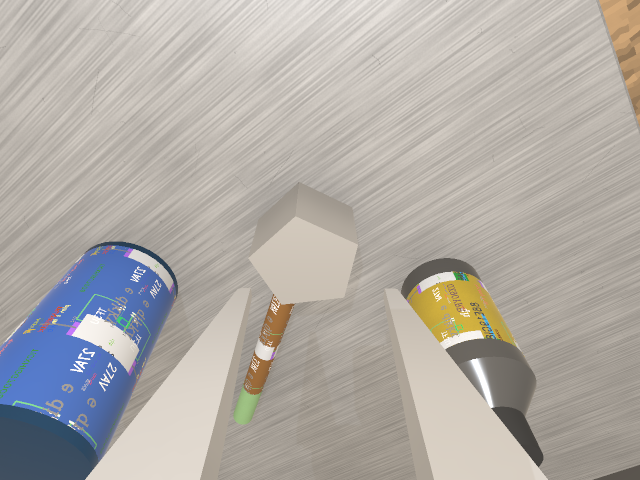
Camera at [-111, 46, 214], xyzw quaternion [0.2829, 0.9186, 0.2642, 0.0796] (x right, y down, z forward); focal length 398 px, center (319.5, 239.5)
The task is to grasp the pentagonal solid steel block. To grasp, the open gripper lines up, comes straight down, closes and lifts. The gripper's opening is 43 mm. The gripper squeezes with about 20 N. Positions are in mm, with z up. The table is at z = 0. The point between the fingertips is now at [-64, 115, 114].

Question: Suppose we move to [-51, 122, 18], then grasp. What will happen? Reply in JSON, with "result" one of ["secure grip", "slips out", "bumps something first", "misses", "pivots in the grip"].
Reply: {"result": "slips out"}

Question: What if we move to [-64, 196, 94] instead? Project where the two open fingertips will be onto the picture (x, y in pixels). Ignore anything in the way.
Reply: [371, 378] and [465, 378]

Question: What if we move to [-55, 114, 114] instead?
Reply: [227, 301] and [357, 302]

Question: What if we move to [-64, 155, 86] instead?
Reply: [320, 311] and [421, 311]

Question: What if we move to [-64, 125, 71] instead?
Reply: [280, 242] and [381, 242]
